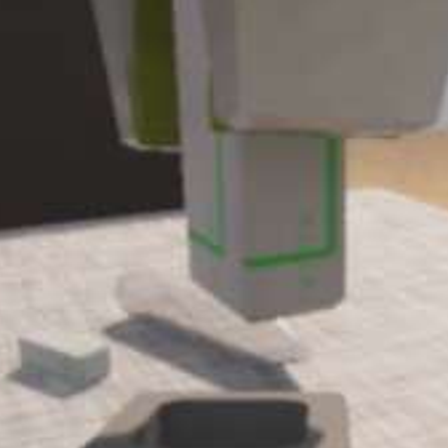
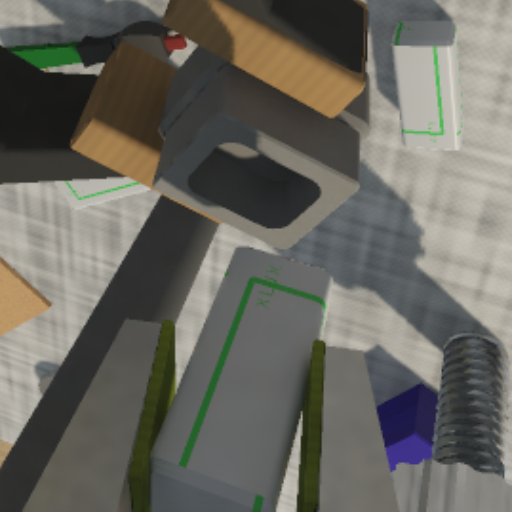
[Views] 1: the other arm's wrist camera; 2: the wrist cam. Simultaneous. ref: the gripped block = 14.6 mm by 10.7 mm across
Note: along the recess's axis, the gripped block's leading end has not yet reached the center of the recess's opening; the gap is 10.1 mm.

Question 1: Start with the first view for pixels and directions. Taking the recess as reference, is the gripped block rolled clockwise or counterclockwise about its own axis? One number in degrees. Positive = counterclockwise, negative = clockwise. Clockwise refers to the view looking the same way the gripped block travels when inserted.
29
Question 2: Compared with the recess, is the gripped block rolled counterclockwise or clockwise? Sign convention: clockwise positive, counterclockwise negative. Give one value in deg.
-29
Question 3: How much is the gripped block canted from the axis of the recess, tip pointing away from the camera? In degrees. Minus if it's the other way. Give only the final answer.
13
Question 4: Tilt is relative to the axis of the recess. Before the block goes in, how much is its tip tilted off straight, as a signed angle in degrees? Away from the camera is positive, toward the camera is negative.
+13°
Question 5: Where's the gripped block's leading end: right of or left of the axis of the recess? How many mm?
Right, 3.6 mm
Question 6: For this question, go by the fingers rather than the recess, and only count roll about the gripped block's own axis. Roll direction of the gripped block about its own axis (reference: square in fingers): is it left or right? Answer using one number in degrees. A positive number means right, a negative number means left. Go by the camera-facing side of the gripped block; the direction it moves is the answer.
-1
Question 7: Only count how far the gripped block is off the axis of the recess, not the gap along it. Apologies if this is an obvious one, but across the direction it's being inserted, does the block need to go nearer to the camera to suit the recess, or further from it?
nearer
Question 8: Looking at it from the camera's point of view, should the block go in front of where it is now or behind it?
front
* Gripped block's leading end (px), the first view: (265, 296)
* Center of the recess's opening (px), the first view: (226, 421)
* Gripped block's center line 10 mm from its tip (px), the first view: (262, 193)
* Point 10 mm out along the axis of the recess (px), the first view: (224, 308)
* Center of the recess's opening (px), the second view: (253, 187)
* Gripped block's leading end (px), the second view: (282, 278)
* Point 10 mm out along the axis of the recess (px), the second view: (245, 245)
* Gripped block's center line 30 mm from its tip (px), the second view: (211, 490)
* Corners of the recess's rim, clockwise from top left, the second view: (226, 136), (330, 189), (278, 234), (179, 186)
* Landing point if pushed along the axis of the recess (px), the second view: (288, 218)
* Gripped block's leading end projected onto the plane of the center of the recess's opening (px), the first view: (265, 400)
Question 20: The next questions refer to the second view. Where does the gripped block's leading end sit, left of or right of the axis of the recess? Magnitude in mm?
Right, 5.9 mm
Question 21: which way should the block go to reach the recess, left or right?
left
